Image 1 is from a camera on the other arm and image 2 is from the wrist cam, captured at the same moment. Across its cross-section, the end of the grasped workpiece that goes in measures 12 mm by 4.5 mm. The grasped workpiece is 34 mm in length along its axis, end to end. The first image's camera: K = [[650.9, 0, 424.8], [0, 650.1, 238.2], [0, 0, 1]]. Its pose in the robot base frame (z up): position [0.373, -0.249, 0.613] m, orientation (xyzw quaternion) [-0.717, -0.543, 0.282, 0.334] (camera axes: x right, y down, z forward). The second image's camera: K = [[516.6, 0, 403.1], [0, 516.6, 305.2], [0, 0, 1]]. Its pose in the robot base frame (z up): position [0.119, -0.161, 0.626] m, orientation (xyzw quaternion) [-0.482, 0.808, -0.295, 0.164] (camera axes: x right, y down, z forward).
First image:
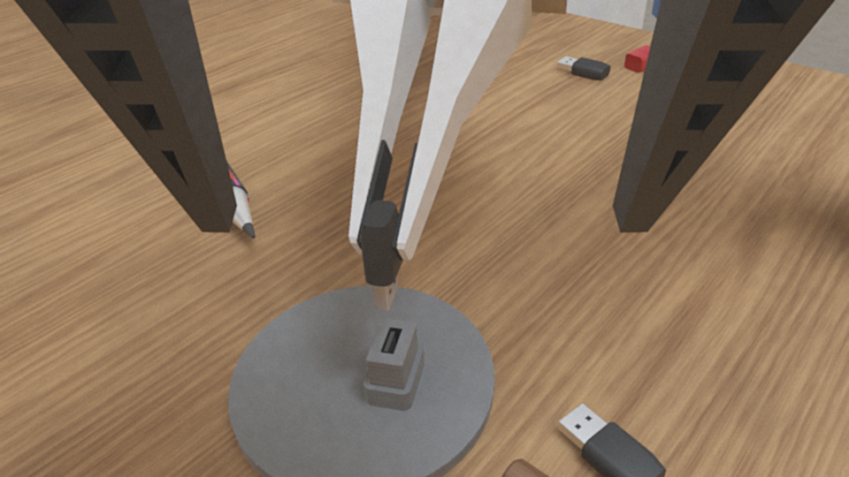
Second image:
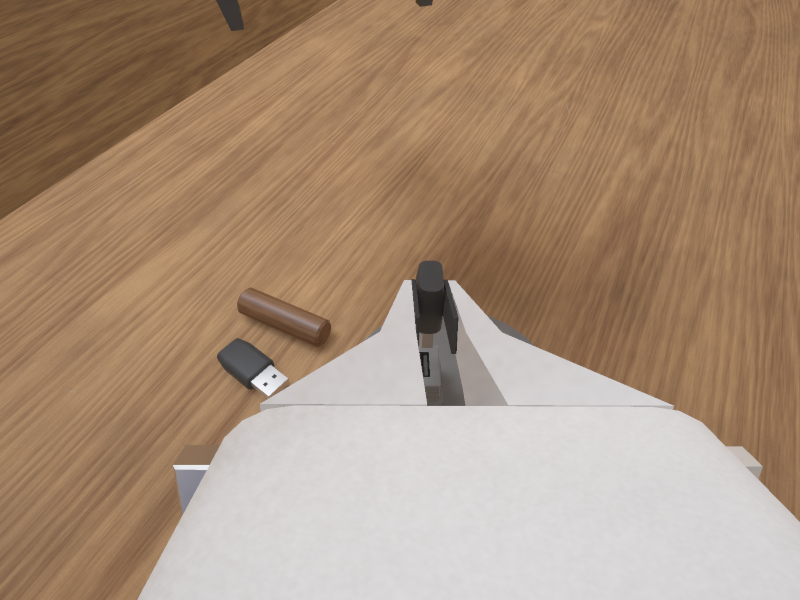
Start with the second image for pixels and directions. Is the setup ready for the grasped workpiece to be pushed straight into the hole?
Yes. It's lined up and straight, so slide it straight in.
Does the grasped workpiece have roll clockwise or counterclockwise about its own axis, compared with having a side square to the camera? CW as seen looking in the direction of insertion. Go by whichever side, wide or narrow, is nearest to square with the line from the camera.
Counterclockwise
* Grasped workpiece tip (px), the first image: (387, 298)
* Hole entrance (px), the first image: (391, 340)
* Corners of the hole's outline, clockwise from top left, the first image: (389, 326), (402, 328), (393, 354), (380, 352)
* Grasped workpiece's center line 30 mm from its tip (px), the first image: (380, 225)
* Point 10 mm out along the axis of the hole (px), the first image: (389, 320)
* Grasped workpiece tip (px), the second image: (426, 335)
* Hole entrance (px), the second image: (423, 364)
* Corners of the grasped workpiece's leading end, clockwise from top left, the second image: (420, 323), (431, 323), (432, 348), (420, 348)
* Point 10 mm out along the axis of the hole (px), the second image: (424, 350)
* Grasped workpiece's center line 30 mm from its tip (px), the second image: (430, 284)
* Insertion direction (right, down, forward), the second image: [-0.02, 0.64, 0.77]
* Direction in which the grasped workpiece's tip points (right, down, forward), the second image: [-0.01, 0.63, 0.78]
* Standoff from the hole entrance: 20.2 mm
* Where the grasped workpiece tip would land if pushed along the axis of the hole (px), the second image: (423, 364)
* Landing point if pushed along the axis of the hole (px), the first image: (391, 340)
